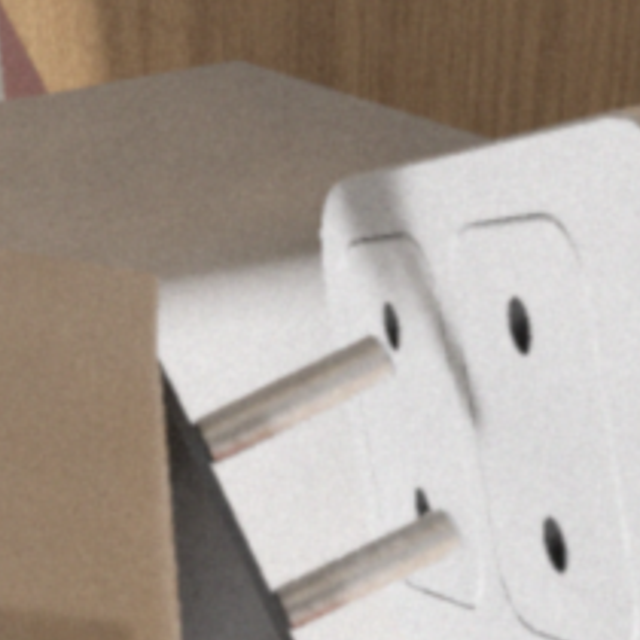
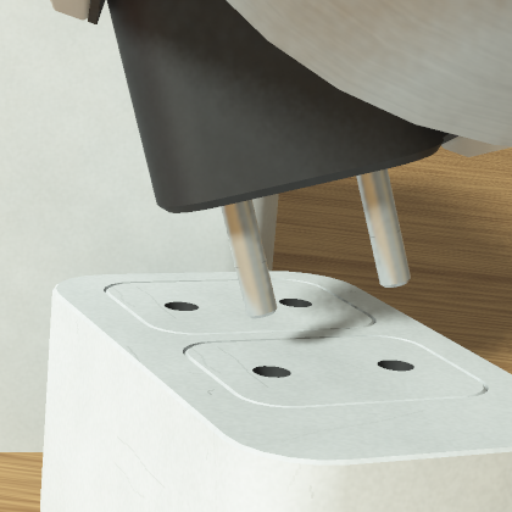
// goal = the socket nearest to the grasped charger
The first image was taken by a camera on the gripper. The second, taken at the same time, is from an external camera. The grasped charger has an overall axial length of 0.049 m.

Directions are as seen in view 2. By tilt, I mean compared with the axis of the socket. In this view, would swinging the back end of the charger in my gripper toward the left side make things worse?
Yes

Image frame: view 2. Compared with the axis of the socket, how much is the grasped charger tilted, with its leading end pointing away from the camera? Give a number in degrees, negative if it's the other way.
-2

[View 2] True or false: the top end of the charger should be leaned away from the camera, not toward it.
False

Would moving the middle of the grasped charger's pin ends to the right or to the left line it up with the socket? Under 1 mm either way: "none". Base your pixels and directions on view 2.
right

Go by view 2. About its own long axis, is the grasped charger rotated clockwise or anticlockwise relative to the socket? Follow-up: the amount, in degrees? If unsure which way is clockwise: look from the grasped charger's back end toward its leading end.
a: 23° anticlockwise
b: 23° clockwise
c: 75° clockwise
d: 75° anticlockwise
b

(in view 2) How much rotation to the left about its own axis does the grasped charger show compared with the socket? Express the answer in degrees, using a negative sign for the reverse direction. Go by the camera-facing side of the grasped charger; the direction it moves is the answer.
23

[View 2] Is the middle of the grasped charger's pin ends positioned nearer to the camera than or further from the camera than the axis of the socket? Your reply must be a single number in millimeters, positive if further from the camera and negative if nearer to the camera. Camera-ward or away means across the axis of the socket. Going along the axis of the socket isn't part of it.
5.0

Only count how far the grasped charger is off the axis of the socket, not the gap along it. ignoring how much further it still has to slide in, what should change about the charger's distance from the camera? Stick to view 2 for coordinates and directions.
make it closer
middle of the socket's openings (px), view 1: [537, 436]
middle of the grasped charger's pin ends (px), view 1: [422, 442]
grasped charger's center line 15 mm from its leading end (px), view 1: [266, 518]
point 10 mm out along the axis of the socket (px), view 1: [427, 460]
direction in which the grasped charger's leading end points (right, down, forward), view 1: [0.90, -0.44, -0.02]
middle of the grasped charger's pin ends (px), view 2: [329, 299]
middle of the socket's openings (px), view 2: [334, 368]
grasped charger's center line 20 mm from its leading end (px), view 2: [297, 159]
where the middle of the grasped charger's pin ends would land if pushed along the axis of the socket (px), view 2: [324, 357]
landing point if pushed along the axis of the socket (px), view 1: [512, 423]

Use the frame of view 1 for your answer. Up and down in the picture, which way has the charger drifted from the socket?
Up

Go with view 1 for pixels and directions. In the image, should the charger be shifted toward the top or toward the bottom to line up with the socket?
Toward the bottom
